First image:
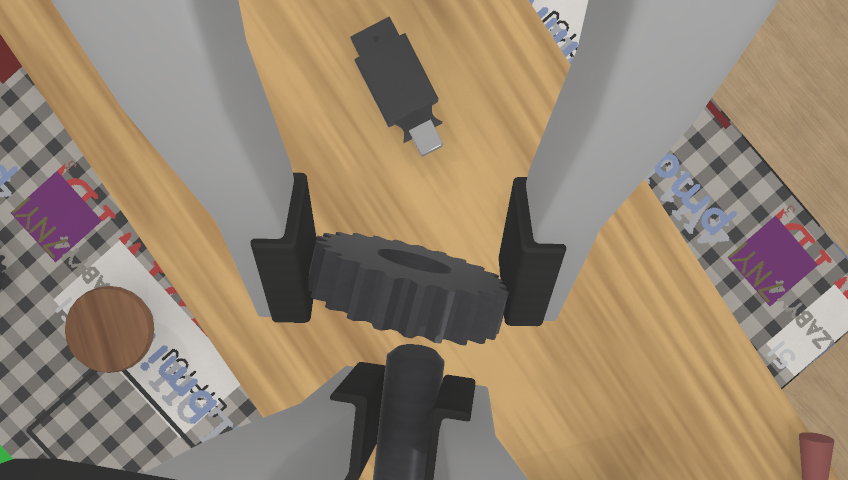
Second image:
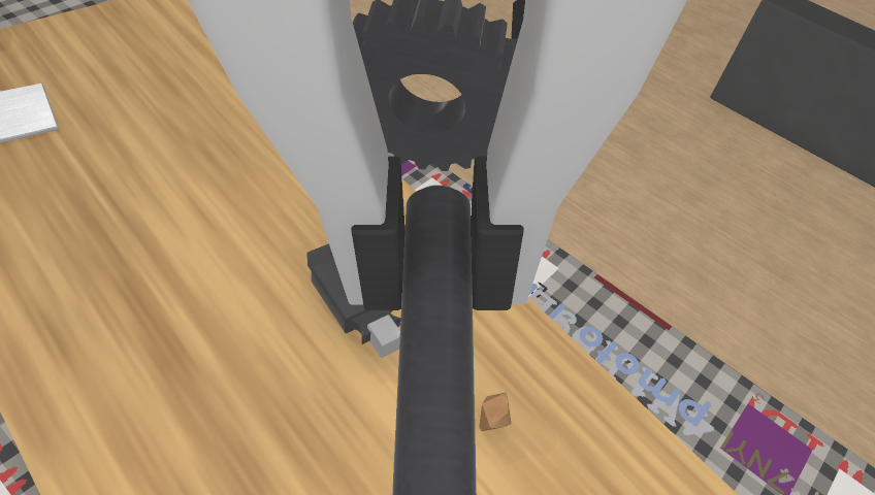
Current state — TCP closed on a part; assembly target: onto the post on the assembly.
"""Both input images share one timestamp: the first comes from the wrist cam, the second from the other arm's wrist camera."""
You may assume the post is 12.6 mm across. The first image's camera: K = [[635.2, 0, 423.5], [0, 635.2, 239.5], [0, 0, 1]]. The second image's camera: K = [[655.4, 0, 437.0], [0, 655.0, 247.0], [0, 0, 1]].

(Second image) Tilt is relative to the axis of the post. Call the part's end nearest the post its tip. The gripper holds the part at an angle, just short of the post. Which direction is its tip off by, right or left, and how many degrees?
Left, 8 degrees
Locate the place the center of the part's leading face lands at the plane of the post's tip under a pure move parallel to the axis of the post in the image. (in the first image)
(395,369)
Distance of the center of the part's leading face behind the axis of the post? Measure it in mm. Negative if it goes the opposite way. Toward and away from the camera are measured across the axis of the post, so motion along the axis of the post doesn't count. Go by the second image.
-12.8
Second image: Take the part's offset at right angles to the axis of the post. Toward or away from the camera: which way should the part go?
Away from the camera
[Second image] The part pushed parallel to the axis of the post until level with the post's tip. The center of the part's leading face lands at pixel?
(425,155)
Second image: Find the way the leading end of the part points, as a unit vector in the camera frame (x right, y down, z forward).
[-0.15, 0.81, -0.56]
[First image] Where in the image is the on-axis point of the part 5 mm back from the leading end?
(409,280)
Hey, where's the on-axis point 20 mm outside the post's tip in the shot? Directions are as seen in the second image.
(439,125)
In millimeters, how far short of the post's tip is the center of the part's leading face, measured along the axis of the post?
12.9 mm
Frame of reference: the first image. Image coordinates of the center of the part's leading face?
(402,305)
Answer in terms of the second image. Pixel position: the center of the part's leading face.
(426,104)
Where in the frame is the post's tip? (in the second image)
(438,199)
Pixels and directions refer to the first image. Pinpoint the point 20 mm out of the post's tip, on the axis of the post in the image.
(427,260)
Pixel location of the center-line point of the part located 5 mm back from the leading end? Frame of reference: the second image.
(431,87)
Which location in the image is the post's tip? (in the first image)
(416,351)
